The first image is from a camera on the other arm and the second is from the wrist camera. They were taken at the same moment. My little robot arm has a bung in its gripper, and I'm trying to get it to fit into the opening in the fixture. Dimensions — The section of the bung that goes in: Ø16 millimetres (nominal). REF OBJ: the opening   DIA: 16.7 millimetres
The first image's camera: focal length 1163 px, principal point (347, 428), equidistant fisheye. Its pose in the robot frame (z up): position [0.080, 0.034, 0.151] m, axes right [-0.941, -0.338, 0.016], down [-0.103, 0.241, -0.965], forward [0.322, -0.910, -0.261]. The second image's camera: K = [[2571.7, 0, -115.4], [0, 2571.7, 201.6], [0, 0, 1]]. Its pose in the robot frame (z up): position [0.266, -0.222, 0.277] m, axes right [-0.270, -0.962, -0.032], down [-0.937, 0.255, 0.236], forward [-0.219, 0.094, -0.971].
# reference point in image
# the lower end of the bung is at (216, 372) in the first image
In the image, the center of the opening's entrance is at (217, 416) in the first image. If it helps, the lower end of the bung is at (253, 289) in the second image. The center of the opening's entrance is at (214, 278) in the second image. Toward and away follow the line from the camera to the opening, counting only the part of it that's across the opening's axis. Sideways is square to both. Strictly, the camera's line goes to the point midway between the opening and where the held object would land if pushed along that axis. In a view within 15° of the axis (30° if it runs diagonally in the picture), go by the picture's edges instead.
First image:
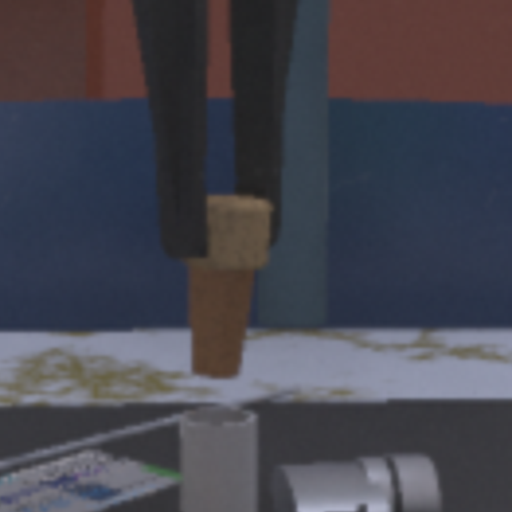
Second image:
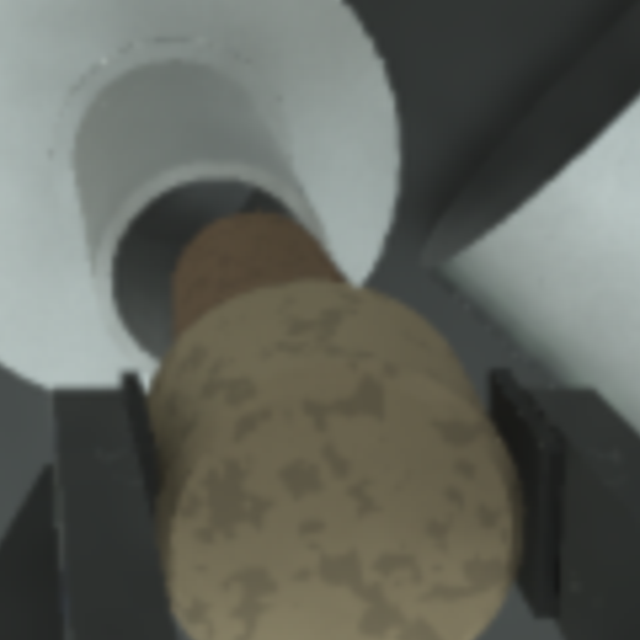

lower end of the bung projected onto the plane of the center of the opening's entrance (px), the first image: (216, 414)
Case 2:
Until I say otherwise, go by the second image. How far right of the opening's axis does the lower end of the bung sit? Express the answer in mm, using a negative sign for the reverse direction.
3
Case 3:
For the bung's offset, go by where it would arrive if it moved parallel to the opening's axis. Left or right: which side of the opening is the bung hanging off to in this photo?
right
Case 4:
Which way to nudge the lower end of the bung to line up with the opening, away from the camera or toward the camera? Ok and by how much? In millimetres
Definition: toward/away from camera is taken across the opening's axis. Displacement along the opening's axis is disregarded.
1 mm away
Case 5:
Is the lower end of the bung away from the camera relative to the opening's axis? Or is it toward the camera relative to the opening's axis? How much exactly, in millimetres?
1 mm toward
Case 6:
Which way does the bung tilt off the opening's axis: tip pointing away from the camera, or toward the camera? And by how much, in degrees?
4 degrees toward
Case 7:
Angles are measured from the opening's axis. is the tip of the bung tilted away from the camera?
no
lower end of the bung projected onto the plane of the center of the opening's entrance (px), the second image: (238, 252)
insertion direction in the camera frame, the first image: [-0.02, 0.97, 0.26]
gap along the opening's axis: 11 mm
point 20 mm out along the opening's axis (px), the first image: (217, 340)
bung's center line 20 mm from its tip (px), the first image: (220, 296)
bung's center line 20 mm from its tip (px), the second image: (287, 386)
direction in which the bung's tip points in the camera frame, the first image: [-0.08, 0.95, 0.29]
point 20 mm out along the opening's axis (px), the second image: (239, 350)
